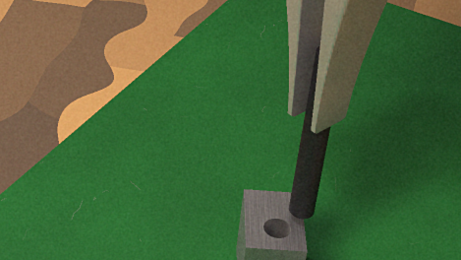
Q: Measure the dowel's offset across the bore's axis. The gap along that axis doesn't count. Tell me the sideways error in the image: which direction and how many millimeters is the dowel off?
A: Right, 8 mm
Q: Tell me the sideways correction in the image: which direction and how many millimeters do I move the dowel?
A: Left, 8 mm
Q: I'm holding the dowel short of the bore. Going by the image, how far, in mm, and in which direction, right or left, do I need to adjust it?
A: 8 mm, left
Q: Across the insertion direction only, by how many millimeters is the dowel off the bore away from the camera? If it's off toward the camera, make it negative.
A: +10 mm
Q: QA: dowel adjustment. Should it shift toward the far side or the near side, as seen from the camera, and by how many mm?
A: Near side, 10 mm
